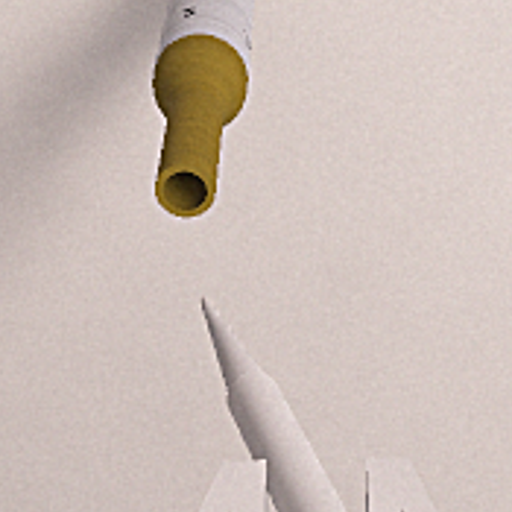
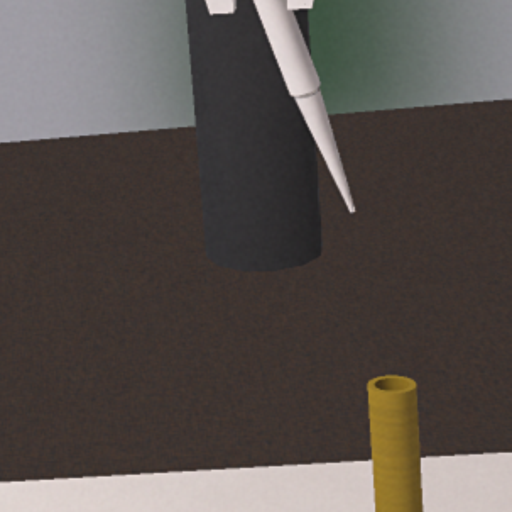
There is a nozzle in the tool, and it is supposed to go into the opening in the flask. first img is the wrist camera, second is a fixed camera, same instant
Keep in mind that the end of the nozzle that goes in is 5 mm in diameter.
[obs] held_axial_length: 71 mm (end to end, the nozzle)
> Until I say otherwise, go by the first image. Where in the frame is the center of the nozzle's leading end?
[203, 299]

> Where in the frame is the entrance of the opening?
[185, 191]

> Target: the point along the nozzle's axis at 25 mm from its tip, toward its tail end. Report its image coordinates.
[248, 387]

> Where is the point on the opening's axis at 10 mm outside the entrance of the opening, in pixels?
[180, 223]

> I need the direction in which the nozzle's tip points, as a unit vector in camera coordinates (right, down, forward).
[-0.28, -0.43, 0.86]

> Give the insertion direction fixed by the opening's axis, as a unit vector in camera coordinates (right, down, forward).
[-0.02, -0.57, 0.82]

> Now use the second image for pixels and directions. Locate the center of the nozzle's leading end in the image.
[352, 211]

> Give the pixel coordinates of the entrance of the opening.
[391, 384]

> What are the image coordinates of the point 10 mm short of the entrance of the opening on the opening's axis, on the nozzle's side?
[389, 337]

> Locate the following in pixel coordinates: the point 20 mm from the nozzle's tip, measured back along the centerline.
[318, 121]

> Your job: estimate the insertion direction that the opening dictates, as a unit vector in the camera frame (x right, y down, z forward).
[0.12, 0.97, 0.20]

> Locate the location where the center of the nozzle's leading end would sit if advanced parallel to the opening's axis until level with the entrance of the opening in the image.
[364, 393]

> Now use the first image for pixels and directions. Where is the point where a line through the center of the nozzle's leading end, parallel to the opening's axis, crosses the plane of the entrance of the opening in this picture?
[217, 163]

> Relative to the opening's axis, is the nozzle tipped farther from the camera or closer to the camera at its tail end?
closer

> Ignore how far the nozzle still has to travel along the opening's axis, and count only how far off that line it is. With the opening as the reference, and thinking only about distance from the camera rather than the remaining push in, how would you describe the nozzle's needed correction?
Further from the camera

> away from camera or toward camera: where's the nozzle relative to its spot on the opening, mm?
toward camera, 5.5 mm

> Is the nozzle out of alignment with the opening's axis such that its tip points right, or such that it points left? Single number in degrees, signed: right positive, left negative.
-14

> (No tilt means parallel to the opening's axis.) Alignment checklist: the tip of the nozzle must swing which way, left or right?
right
